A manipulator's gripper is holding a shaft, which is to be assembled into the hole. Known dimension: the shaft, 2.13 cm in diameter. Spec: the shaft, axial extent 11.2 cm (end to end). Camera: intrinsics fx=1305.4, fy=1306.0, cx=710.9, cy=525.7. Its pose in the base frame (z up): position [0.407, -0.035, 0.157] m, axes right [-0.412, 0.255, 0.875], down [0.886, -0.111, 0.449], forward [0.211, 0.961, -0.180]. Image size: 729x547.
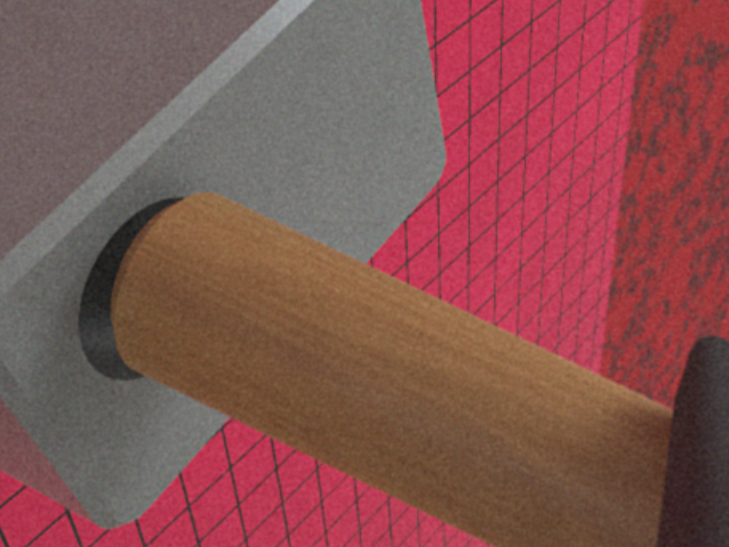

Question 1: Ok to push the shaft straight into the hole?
Not yet. Swing the shaft's tail end 6 degrees toward the camera, pivoting on its leading end. Move the shaft 2 mm down in the image and 3 mm away from the camera. Then push it straight in.

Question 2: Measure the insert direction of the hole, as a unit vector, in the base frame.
[0.00, 0.00, -1.00]

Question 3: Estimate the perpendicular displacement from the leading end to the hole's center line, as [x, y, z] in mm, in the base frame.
[2.6, 2.5, 0.0]

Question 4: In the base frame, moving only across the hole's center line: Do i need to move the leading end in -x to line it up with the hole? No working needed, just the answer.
no

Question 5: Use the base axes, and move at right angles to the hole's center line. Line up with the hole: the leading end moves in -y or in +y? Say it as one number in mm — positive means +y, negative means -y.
3
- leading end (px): (164, 276)
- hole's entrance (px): (155, 290)
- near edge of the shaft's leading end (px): (125, 254)
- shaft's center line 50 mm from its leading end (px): (571, 472)
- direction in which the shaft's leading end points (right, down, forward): [-0.90, -0.43, 0.07]
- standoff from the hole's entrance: 2 mm
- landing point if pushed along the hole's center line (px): (147, 267)
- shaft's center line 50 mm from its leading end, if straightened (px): (554, 478)
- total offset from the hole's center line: 4 mm
